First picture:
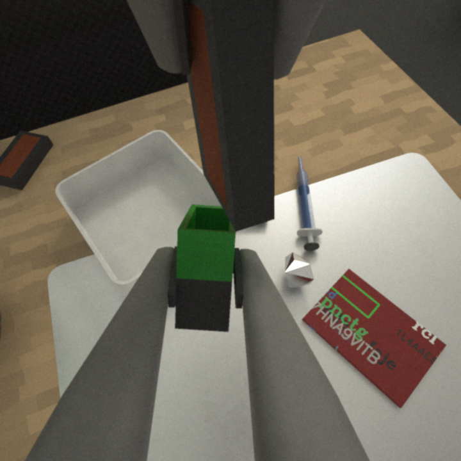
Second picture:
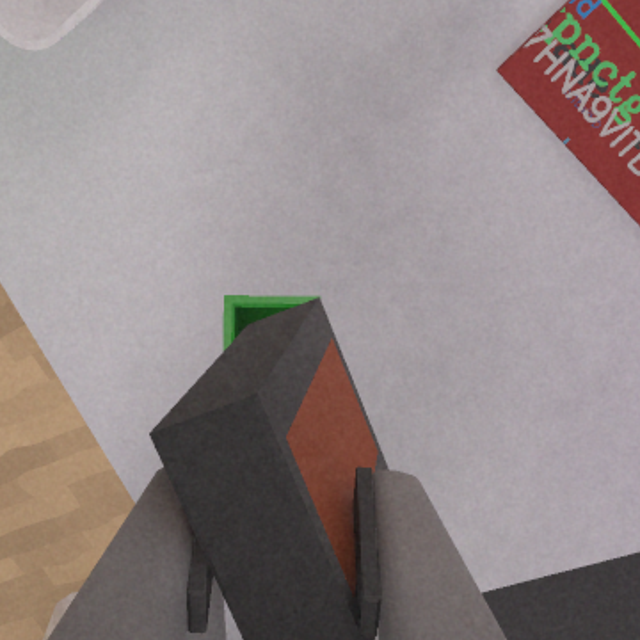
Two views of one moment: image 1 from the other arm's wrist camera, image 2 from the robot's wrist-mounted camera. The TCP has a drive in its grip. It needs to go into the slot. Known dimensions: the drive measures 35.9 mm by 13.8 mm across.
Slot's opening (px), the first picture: (210, 216)
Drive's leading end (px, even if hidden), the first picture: (236, 196)
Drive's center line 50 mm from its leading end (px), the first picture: (222, 52)
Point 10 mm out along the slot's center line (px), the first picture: (211, 190)
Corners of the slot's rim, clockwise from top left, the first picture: (196, 205), (230, 207), (229, 230), (185, 228)
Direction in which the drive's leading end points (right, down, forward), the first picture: [0.09, 0.72, 0.69]
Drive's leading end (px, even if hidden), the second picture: (321, 401)
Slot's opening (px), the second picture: (272, 398)
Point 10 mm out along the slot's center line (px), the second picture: (271, 385)
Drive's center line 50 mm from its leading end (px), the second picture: (283, 499)
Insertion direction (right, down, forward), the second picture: [-0.05, 0.22, 0.97]
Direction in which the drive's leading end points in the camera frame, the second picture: [0.09, -0.27, 0.96]
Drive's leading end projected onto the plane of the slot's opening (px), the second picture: (320, 411)
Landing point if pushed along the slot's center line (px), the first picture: (234, 219)
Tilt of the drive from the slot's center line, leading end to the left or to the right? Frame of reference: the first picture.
Right
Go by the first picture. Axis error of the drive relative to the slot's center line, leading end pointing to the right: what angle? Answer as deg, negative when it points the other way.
9
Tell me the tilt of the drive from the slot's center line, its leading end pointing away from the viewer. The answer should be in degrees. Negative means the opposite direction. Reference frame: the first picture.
28
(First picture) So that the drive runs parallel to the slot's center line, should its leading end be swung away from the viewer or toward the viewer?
Toward
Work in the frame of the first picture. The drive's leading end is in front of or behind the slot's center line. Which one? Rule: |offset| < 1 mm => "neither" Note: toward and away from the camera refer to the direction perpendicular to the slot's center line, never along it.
In front
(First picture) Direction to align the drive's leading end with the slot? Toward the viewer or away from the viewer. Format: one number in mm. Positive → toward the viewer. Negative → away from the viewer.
-2.7
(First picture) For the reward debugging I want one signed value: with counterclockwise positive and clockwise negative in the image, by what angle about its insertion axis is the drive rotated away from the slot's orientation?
21°
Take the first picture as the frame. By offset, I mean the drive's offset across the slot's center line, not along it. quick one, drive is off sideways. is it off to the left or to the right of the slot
to the right
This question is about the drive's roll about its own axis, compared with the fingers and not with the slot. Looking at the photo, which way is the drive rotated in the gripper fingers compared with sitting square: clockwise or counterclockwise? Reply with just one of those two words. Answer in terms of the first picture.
counterclockwise
